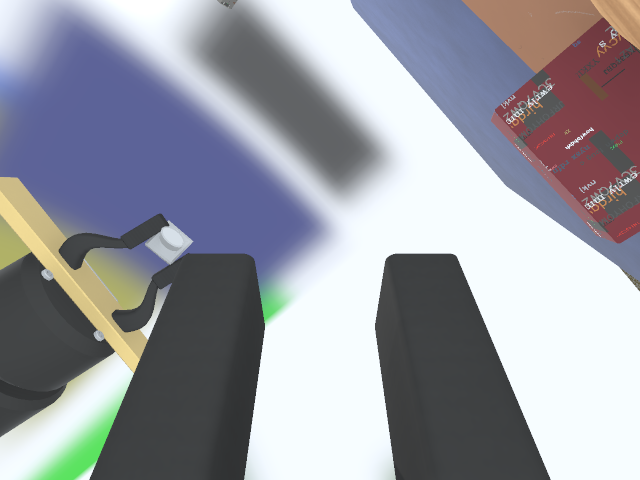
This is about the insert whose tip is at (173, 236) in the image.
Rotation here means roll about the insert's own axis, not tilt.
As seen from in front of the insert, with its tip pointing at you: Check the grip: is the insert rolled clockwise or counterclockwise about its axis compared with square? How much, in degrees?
14° counterclockwise
